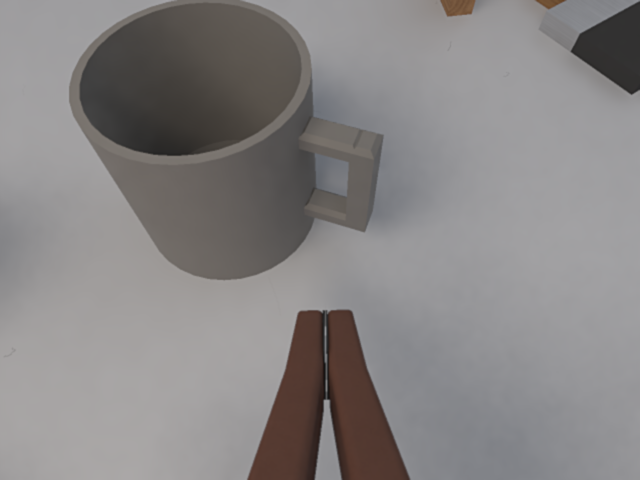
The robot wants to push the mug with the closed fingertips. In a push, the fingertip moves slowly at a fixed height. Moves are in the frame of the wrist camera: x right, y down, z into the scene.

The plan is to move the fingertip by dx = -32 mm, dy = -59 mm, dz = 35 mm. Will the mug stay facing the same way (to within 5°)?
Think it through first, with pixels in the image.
The push goes from (325, 333) to (238, 157).
In the image, it goes mostly up.
The center of mass is at (231, 162). Projected to the push's height, it's at (220, 123).
The push's line passes through the center of mass.
Pushing up, through the center of mass, slides it with almost no turn.
Answer: Yes.
